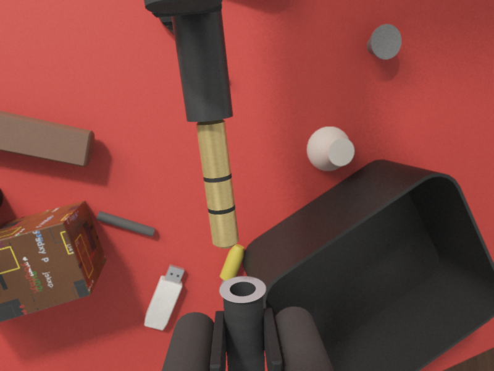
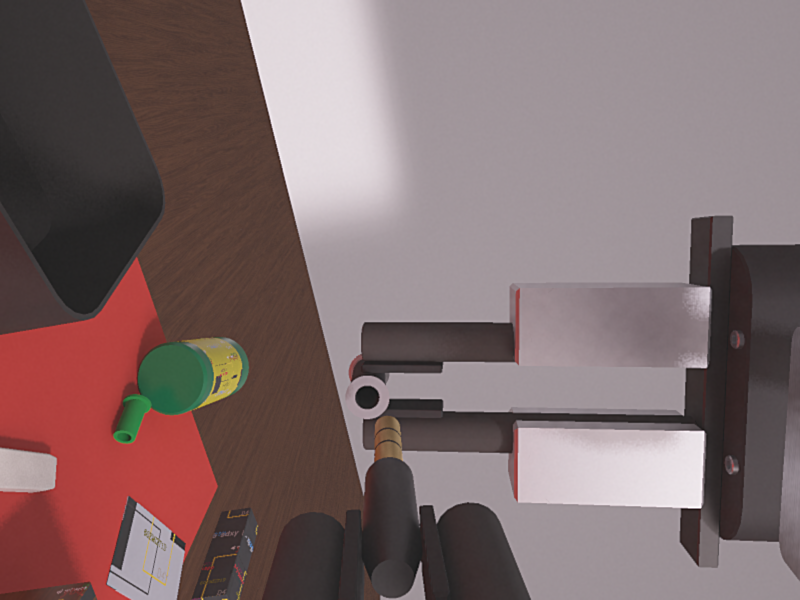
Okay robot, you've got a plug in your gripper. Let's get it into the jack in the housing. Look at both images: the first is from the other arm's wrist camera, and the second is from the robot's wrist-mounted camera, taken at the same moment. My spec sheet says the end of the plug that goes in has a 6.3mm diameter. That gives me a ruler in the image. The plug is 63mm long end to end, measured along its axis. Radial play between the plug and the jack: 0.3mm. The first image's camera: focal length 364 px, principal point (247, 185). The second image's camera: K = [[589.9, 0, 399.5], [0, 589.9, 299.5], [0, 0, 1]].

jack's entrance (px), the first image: (242, 288)
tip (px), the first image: (226, 244)
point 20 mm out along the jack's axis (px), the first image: (239, 219)
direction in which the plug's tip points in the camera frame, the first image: [0.10, 0.95, 0.29]
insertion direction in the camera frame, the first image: [0.04, 0.95, 0.30]
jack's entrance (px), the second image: (367, 397)
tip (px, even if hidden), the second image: (387, 426)
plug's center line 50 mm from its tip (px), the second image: (391, 533)
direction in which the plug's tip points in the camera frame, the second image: [-0.03, -0.16, 0.99]
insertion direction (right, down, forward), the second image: [-0.04, -0.09, 0.99]
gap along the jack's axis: 15.9 mm
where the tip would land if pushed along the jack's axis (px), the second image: (386, 409)
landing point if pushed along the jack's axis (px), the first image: (229, 301)
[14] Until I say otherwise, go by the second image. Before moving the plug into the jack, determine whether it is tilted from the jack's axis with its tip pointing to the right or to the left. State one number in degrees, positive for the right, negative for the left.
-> 0
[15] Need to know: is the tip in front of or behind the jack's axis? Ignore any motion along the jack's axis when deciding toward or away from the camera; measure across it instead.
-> behind
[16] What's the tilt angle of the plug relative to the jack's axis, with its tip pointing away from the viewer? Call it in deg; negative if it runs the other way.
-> -4
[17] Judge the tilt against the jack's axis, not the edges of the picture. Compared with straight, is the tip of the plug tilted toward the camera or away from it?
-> The tip is tilted 4° toward the camera.
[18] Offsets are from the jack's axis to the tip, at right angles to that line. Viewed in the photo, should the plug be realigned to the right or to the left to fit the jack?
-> Left
